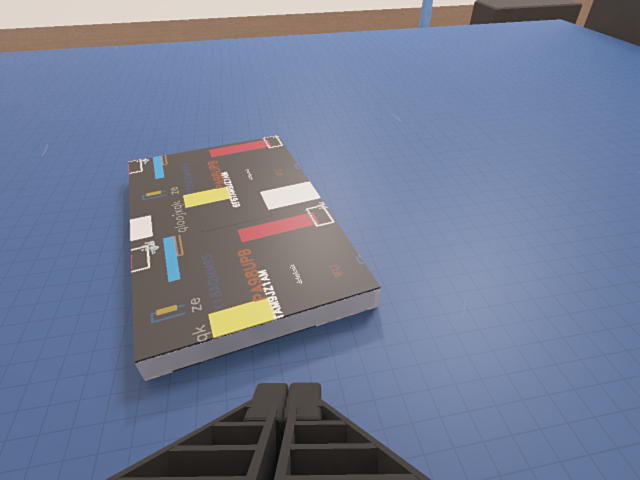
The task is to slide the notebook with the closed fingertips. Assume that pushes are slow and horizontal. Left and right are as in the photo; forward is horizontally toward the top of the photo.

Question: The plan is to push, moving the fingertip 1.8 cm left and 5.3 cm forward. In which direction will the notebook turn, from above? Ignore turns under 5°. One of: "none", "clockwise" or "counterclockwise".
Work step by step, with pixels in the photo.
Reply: The push goes from (289, 411) to (252, 285).
In the photo, it goes mostly up.
The center of mass is at (231, 221).
The push's line passes through the center of mass.
Pushing up, through the center of mass, slides it with almost no turn.
Answer: none

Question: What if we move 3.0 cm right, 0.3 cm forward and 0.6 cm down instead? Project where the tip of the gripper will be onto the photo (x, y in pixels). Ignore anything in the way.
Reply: (384, 409)

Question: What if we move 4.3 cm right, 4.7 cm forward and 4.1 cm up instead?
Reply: (421, 211)
